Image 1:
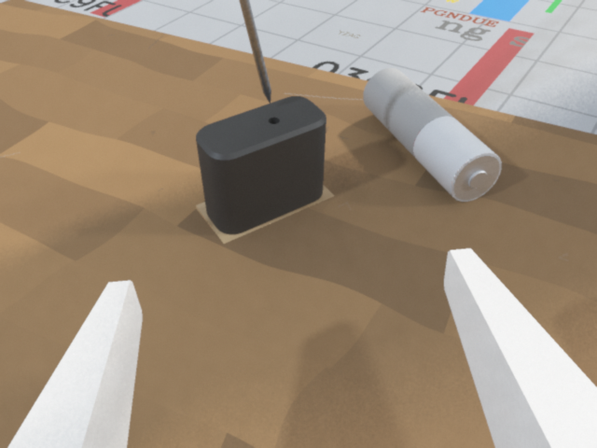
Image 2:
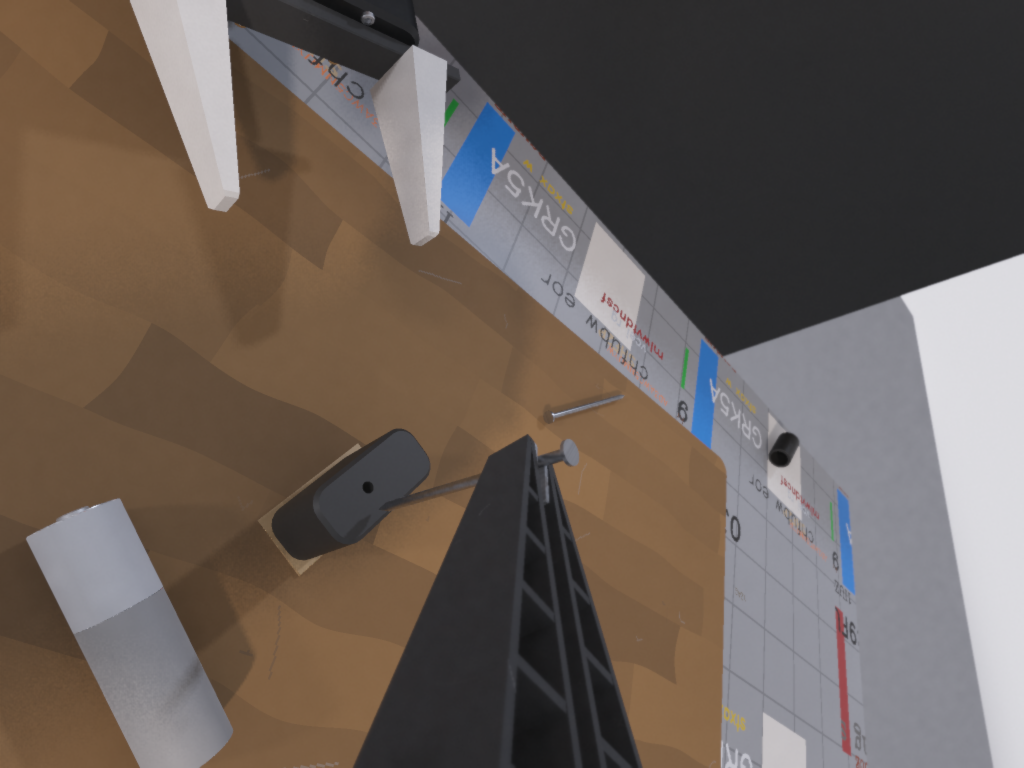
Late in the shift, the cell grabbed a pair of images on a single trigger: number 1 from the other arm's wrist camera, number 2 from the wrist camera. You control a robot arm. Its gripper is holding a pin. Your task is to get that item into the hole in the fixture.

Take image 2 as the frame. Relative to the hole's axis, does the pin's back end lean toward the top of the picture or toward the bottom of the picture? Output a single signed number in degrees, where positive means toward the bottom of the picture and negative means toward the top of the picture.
4

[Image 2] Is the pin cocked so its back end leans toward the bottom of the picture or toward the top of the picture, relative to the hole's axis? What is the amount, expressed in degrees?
down, 4°

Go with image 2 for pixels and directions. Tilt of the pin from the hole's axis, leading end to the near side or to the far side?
near side

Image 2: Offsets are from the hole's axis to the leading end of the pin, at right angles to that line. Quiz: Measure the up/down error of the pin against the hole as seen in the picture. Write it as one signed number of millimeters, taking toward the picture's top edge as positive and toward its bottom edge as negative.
-7 mm
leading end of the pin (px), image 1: (269, 102)
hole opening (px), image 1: (274, 120)
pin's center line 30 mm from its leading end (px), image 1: (248, 18)
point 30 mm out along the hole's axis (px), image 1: (271, 36)
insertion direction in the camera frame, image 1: [-0.01, 0.70, 0.71]
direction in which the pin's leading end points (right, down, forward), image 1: [0.18, 0.71, 0.69]
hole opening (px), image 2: (368, 487)
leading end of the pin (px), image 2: (379, 509)
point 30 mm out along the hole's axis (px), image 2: (419, 462)
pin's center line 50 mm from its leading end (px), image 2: (503, 472)
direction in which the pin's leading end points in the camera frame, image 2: [-0.77, 0.31, 0.56]
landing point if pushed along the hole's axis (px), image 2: (375, 510)
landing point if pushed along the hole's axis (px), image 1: (270, 108)
